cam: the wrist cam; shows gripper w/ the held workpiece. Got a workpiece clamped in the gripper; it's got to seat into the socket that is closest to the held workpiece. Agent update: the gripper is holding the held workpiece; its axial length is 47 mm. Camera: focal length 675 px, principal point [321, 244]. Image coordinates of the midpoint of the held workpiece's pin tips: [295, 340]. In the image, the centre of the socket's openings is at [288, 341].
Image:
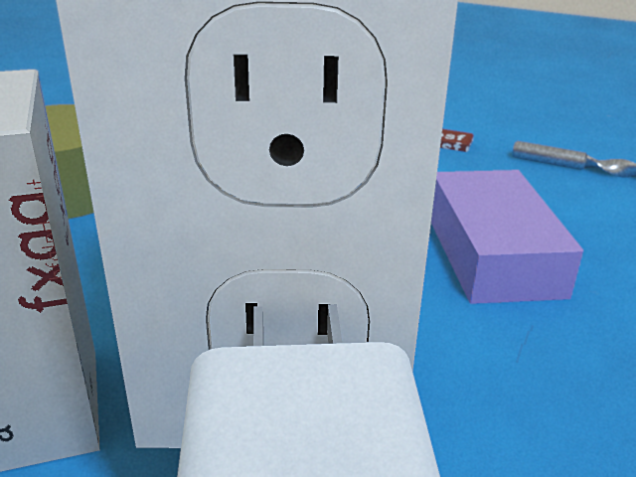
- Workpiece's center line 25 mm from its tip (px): [302, 452]

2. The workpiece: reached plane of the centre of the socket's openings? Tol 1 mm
Yes
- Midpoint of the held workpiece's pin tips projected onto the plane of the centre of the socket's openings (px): [295, 338]

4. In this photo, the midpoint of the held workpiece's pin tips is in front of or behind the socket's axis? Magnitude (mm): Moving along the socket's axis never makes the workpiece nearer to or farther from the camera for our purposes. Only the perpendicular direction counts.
In front, 1 mm

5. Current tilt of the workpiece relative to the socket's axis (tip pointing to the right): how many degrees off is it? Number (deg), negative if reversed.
-4

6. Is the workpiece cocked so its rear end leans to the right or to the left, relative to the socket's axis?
Right

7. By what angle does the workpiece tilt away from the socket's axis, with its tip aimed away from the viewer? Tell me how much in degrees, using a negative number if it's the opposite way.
-1

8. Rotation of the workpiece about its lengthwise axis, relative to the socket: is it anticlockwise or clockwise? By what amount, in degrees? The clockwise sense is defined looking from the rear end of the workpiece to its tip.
0°
